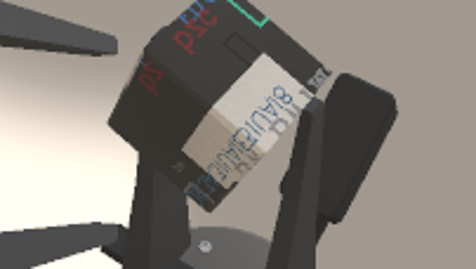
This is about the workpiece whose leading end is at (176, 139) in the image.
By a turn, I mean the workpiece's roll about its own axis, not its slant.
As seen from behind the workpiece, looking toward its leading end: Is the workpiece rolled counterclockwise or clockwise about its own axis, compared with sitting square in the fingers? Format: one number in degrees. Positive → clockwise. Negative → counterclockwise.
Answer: -22

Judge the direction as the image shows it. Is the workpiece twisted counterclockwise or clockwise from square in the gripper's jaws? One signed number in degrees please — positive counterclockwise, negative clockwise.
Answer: -22
